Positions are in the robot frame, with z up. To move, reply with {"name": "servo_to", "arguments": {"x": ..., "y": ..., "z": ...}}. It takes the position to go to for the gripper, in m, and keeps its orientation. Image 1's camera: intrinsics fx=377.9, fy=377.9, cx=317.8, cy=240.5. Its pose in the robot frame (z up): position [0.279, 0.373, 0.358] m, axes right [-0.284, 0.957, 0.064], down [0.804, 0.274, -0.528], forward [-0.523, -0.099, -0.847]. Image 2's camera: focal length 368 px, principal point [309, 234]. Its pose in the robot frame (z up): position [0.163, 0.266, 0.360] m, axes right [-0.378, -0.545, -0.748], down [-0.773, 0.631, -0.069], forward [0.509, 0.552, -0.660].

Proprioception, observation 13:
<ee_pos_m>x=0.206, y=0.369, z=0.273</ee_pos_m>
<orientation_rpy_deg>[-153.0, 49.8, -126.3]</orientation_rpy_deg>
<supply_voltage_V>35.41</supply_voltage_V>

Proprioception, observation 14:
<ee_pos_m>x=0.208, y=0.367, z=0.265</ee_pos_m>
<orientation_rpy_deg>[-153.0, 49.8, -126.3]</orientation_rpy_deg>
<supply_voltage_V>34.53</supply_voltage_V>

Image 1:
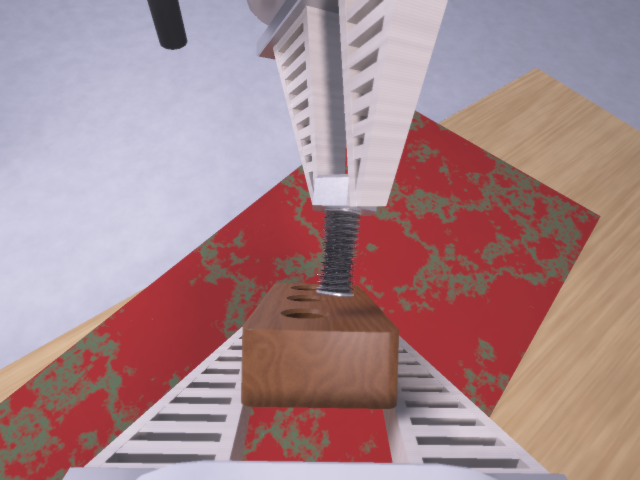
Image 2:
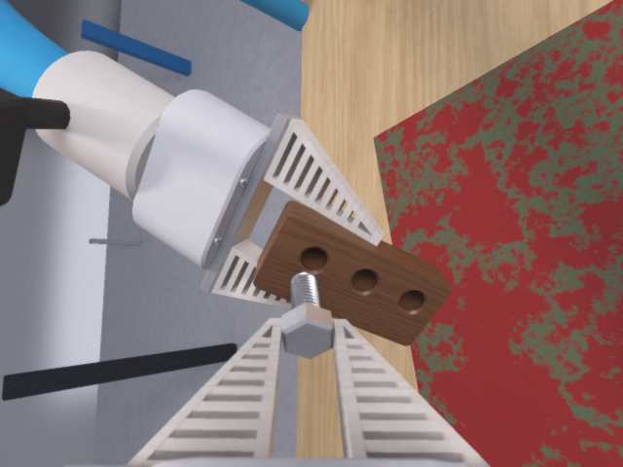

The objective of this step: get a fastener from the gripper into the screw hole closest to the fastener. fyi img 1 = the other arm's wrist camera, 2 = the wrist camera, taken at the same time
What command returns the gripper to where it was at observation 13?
{"name": "servo_to", "arguments": {"x": 0.206, "y": 0.369, "z": 0.273}}
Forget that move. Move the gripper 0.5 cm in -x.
{"name": "servo_to", "arguments": {"x": 0.203, "y": 0.367, "z": 0.265}}
